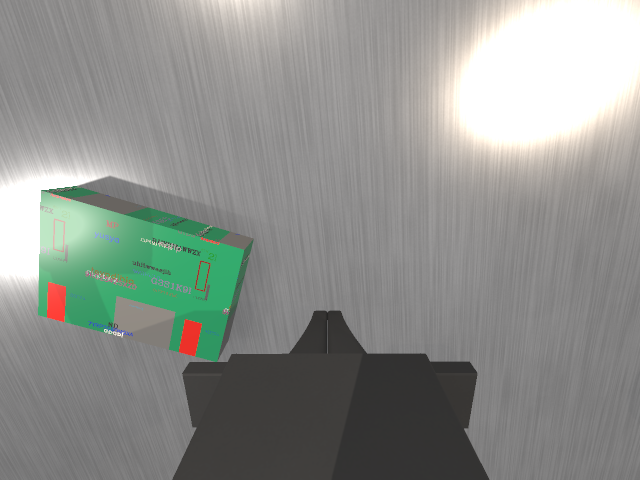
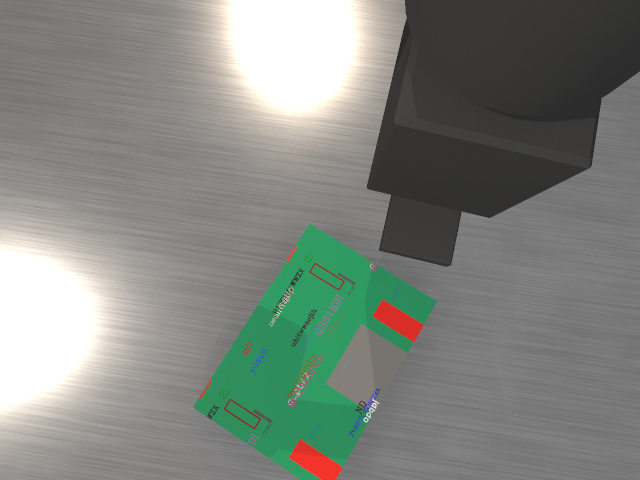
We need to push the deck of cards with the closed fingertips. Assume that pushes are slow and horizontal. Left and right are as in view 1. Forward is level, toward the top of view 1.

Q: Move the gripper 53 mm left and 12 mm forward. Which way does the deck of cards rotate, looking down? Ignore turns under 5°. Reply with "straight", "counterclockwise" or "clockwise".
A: straight
